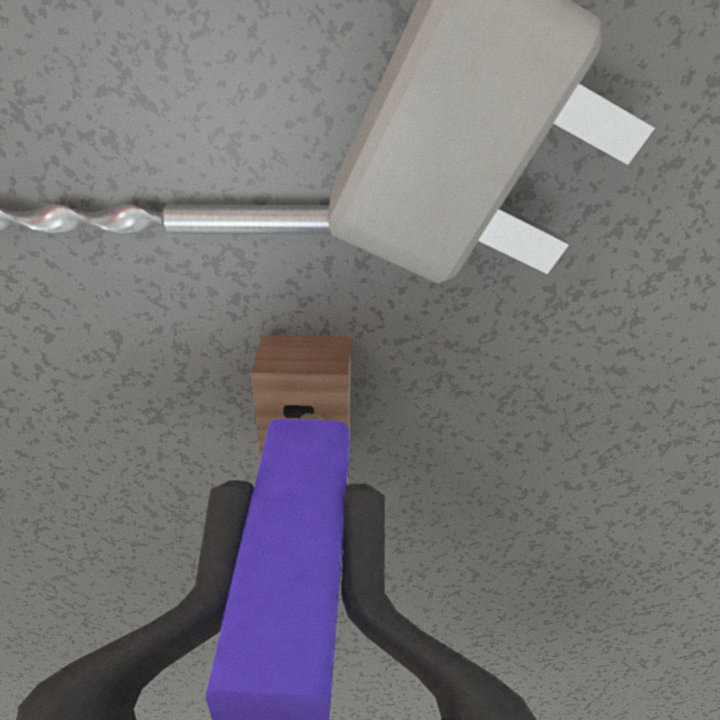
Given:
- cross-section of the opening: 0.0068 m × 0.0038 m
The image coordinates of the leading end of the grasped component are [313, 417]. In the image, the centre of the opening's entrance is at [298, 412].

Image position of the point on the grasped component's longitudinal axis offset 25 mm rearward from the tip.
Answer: [298, 511]

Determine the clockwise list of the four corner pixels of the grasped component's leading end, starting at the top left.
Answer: [303, 413], [322, 414], [322, 421], [304, 420]

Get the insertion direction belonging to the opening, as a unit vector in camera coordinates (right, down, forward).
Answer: [0.02, -0.57, 0.82]

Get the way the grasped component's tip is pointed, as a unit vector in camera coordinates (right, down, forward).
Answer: [0.04, -0.60, 0.80]

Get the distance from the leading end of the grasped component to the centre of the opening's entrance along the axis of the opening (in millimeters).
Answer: 0.9

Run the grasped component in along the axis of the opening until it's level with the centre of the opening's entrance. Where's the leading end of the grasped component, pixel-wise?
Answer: [313, 414]

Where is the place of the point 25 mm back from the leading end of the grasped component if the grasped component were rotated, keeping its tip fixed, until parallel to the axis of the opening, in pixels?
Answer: [301, 507]

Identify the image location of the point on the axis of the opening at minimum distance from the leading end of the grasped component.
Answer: [298, 414]

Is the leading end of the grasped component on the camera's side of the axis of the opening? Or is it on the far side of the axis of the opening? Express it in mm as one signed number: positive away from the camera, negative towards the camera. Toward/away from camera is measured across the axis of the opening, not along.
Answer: +0.2

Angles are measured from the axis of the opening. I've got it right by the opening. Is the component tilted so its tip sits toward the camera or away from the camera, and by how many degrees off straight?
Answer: Tip toward the camera, 3°

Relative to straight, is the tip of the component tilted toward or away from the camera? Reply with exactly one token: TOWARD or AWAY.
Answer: TOWARD

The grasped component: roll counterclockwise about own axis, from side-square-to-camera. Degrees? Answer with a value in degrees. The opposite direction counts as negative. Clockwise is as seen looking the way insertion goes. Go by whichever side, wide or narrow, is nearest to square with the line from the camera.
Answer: +8

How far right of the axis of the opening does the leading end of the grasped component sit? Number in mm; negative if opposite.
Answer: +3.2
